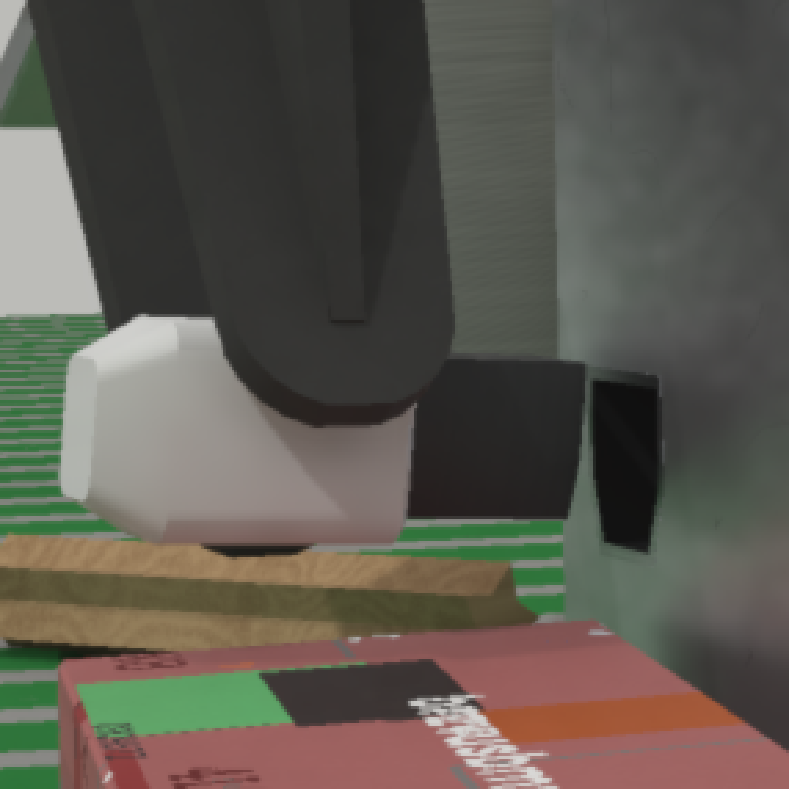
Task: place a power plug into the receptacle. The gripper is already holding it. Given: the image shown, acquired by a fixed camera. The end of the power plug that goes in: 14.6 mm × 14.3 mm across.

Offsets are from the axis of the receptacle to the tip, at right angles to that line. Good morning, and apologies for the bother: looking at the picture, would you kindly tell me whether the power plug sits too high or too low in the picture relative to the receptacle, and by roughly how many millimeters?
Too high, by 3 mm

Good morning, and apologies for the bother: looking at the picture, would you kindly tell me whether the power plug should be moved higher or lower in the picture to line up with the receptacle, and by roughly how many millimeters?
Lower, by 3 mm

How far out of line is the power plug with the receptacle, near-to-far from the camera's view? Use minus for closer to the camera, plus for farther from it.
+7 mm

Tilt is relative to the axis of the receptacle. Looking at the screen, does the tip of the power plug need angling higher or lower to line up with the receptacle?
Higher

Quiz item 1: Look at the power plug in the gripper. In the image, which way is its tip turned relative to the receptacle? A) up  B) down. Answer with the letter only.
B
